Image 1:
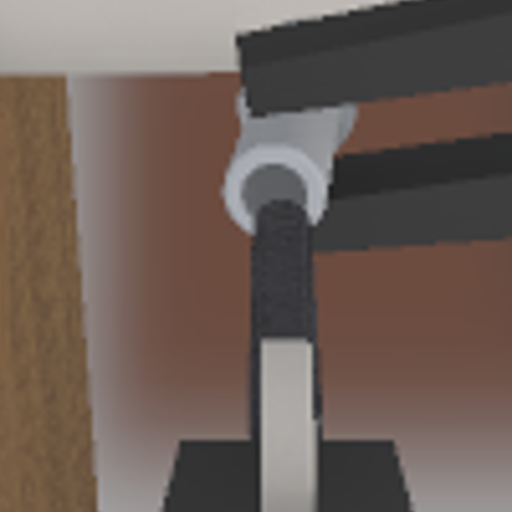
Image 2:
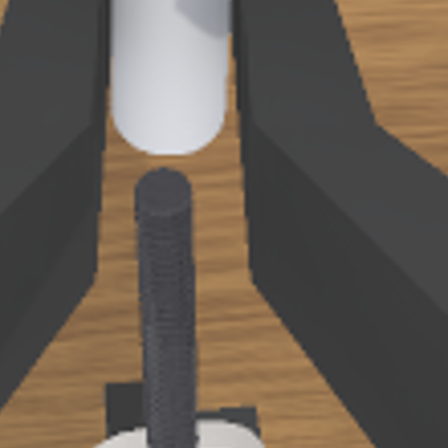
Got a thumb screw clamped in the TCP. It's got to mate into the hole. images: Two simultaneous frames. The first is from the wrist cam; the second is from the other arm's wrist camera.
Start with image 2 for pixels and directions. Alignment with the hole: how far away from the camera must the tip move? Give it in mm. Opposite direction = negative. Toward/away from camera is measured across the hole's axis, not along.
1
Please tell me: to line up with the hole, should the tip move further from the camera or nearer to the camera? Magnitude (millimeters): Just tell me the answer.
further, 1 mm
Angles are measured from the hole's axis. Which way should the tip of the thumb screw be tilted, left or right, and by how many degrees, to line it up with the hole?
Right, 2 degrees
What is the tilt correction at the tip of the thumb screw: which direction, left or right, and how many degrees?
Right, 2°
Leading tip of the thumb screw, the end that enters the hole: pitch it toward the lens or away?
Toward the lens
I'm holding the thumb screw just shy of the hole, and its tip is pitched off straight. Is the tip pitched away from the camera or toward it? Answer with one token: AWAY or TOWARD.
AWAY
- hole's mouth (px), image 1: (274, 195)
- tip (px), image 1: (281, 224)
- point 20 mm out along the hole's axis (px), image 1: (249, 290)
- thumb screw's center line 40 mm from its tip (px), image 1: (287, 498)
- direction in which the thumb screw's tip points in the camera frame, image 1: [-0.02, -0.34, 0.94]
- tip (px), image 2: (163, 188)
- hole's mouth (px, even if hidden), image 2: (168, 111)
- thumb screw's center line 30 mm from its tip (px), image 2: (172, 425)
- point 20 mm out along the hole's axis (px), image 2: (165, 264)
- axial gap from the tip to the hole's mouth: 8 mm
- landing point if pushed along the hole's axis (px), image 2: (164, 125)
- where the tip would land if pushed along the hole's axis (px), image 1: (289, 190)
